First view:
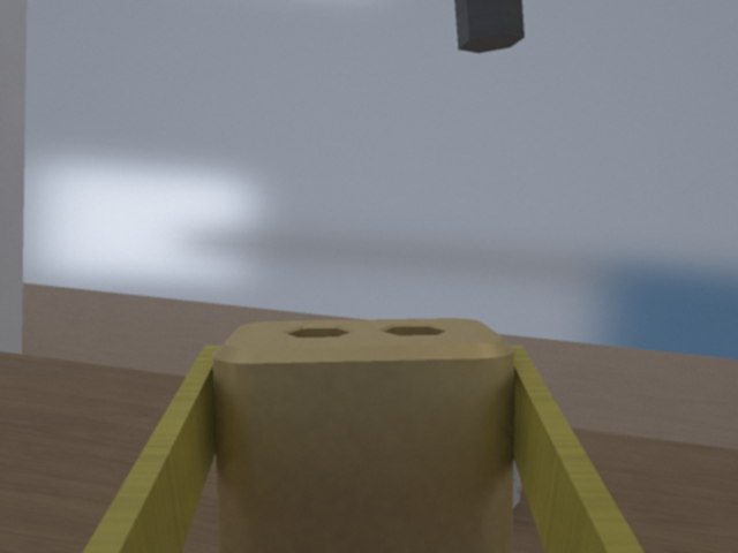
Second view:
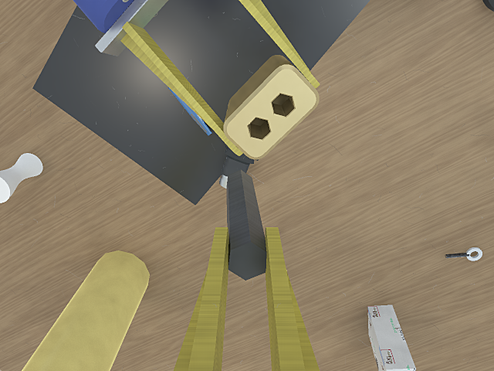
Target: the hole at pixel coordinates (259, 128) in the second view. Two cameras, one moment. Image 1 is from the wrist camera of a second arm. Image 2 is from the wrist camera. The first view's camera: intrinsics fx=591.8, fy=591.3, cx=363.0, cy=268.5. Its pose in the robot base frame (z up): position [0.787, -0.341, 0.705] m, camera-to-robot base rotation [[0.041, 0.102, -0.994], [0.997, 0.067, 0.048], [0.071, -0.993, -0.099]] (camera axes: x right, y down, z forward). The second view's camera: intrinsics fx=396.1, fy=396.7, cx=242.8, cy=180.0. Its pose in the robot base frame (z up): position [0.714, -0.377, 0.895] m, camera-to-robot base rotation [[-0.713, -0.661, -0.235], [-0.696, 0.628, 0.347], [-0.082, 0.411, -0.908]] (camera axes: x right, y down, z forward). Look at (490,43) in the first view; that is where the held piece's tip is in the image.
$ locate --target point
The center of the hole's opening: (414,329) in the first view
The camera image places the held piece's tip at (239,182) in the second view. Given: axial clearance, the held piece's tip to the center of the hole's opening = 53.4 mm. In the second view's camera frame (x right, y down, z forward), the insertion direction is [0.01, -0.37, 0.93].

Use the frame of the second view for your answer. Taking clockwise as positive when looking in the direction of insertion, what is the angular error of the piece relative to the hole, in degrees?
22.3°

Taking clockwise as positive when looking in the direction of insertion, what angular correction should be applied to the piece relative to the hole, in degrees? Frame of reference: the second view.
-22.3°

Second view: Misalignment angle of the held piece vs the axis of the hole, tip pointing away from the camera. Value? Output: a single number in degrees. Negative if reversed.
2.8

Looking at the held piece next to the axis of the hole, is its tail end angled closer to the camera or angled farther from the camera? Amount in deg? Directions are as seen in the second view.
Closer, 2.8 degrees

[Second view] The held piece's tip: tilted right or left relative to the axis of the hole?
Left

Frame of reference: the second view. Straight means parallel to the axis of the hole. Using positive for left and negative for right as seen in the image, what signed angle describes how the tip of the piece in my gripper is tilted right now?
3.3°

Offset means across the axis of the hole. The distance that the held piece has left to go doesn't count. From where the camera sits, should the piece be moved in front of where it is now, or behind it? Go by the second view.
in front

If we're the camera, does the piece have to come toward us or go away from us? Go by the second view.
toward us
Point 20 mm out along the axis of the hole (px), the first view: (413,224)
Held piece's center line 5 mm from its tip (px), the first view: (488,16)
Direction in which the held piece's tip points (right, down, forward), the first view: [0.09, 0.99, 0.08]
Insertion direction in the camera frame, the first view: [0.01, 1.00, 0.08]
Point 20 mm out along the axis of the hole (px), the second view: (260,138)
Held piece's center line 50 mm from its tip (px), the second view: (245,234)
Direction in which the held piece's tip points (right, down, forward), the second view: [-0.05, -0.32, 0.95]
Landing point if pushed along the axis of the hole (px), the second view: (240,147)
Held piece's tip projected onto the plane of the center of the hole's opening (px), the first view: (489,327)

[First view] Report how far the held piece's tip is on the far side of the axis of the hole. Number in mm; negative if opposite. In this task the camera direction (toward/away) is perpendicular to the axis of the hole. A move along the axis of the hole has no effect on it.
2.9

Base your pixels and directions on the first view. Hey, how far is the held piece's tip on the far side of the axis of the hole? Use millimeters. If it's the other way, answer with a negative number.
2.9

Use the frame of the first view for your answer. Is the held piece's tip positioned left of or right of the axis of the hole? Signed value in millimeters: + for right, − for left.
14.3

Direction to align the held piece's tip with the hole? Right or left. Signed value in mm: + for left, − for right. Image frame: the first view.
14.3
